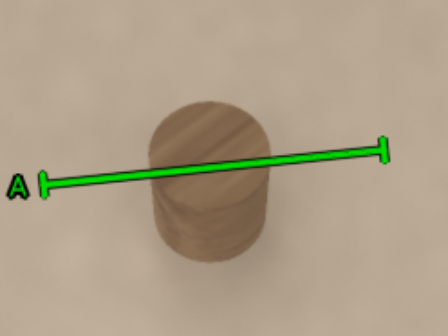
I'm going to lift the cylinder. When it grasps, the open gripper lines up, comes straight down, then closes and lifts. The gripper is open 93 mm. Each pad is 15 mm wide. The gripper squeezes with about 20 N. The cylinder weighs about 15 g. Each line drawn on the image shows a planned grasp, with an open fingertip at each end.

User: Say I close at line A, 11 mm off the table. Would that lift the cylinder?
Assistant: Yes.
